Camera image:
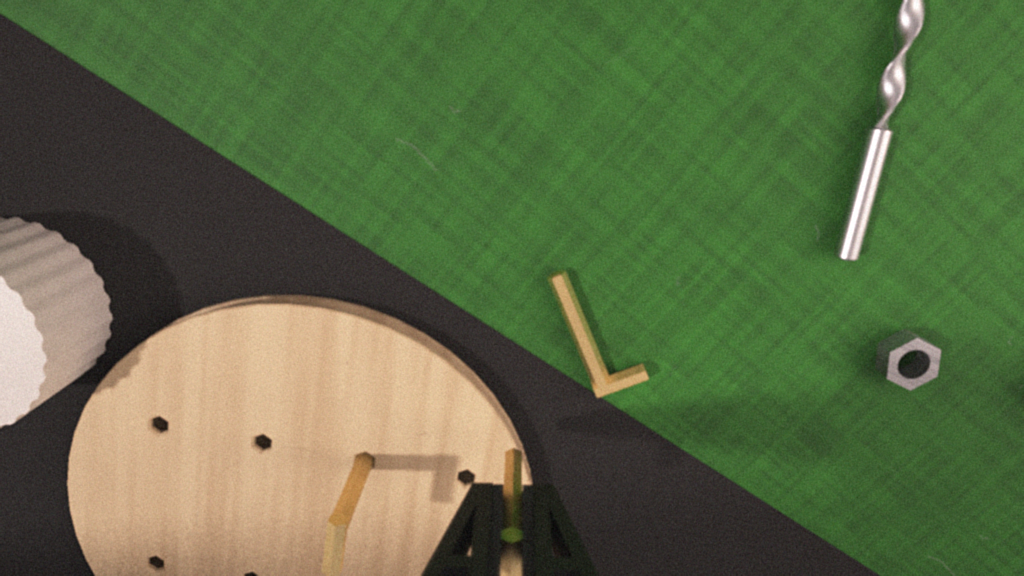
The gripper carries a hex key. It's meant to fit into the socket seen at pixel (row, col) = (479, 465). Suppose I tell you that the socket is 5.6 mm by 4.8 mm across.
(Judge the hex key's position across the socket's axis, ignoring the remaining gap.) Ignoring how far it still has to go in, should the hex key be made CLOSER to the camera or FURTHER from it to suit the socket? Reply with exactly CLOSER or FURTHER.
FURTHER

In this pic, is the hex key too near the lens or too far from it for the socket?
Too near

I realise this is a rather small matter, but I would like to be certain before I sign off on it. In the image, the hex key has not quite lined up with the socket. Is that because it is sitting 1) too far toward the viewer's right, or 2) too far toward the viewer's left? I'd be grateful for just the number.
1

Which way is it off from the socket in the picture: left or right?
Right

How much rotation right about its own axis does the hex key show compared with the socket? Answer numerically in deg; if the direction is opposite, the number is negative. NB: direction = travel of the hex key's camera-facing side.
-9

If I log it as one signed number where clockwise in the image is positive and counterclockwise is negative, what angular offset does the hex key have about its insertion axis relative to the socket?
-9°
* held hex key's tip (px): (513, 455)
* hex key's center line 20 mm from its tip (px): (512, 502)
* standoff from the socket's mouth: 9.0 mm
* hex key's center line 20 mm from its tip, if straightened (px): (511, 502)
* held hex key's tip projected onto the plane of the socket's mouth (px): (514, 437)
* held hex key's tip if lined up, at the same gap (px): (462, 498)
